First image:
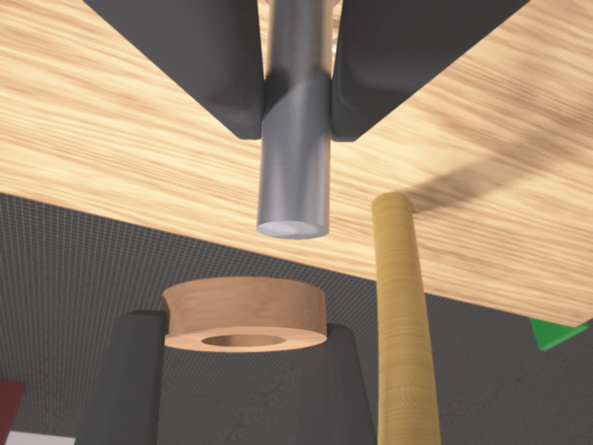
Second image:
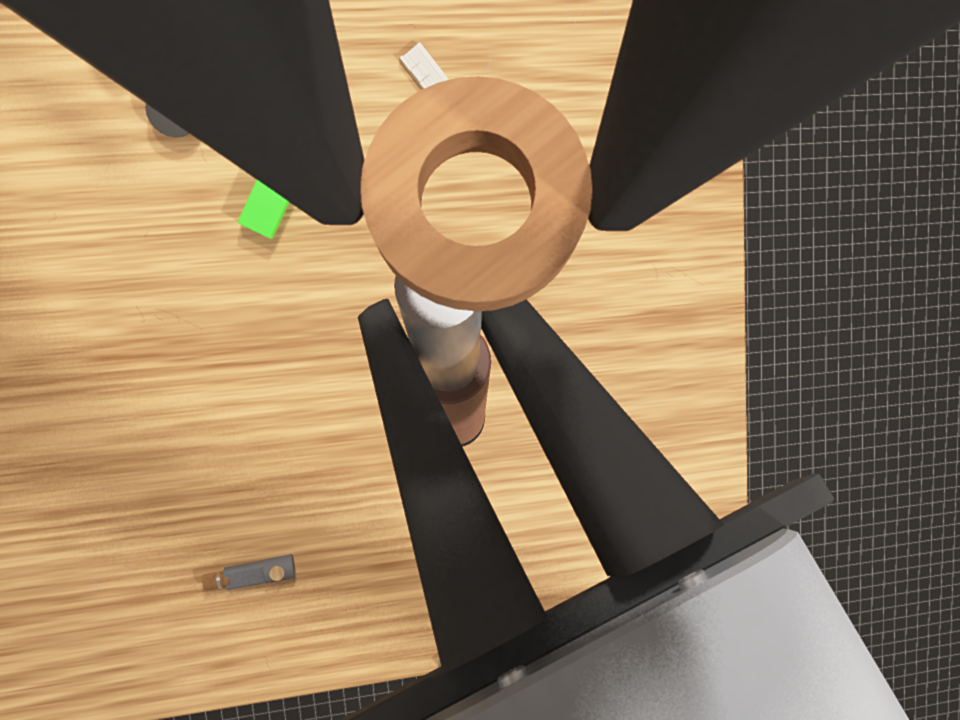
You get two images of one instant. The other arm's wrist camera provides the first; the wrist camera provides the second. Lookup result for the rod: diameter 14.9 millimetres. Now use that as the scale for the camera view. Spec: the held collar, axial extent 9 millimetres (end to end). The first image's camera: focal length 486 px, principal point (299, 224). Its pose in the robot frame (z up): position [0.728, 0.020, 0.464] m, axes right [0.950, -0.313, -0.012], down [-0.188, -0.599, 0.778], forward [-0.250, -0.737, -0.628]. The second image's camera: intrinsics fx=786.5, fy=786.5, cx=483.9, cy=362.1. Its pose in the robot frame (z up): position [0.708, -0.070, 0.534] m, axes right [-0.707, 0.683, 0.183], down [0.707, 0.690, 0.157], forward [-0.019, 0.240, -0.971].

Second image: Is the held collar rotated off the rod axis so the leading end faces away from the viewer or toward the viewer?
Away
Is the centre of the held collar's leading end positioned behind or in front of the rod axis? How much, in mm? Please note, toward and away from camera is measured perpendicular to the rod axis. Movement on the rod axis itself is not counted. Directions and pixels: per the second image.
Behind, 8 mm
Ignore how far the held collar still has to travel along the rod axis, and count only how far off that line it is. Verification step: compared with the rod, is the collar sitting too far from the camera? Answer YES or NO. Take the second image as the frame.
YES
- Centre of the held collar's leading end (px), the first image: (244, 297)
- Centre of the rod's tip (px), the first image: (292, 230)
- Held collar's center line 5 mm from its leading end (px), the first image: (244, 321)
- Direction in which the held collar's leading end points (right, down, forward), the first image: [-0.03, -0.93, 0.37]
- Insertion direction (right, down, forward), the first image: [0.03, -0.96, 0.27]
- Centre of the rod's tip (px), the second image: (438, 285)
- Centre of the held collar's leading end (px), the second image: (476, 205)
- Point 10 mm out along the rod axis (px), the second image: (436, 265)
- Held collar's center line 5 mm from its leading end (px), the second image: (476, 195)
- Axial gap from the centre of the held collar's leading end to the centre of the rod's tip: 13 mm
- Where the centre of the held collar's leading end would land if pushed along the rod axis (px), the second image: (475, 237)
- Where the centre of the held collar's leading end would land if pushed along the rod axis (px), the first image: (248, 235)
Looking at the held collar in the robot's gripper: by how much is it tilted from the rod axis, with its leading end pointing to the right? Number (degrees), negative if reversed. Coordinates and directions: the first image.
-3
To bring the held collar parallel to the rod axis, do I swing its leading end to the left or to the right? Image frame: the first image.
Right
